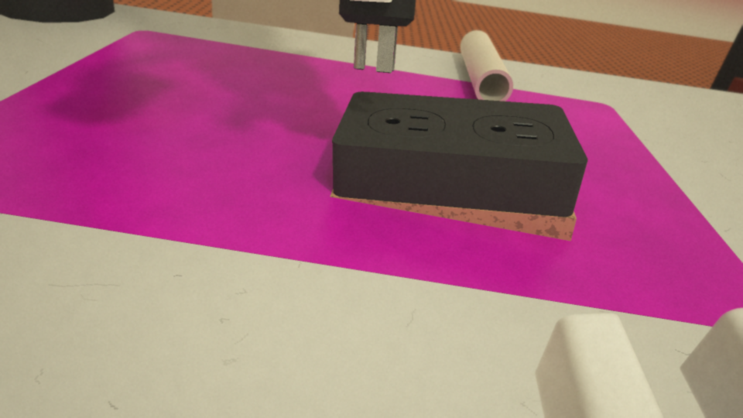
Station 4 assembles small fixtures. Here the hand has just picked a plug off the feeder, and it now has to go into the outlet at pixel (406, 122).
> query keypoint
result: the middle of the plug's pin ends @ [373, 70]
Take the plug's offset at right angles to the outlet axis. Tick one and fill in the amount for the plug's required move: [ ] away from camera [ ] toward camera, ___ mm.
Toward camera, 4.3 mm
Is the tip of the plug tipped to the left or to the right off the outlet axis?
Left
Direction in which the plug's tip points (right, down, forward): [-0.07, 0.94, 0.32]
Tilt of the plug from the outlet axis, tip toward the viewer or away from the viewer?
Toward
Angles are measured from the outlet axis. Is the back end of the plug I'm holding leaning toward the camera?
No.
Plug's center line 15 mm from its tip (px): [375, 32]
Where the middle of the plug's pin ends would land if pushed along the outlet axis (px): [371, 116]
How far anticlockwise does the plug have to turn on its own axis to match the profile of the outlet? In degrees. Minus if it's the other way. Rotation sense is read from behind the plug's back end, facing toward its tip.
0
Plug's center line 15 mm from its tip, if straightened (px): [374, 33]
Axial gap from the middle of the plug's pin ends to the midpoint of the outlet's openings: 20.3 mm
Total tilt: 14 deg
